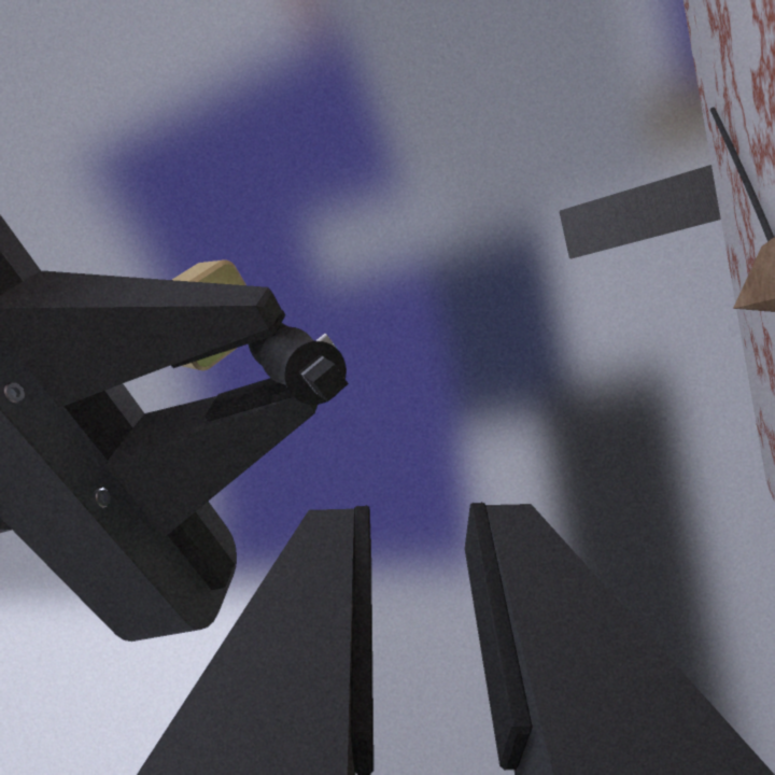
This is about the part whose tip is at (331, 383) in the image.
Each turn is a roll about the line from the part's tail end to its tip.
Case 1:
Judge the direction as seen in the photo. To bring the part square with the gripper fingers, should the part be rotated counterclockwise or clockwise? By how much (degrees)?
clockwise, 8 degrees
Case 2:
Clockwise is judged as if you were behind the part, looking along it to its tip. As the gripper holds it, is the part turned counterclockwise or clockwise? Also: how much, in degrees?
clockwise, 8 degrees
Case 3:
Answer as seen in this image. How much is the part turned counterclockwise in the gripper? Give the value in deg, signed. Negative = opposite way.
8
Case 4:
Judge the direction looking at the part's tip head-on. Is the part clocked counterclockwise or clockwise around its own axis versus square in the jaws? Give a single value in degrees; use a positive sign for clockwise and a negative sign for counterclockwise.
-8
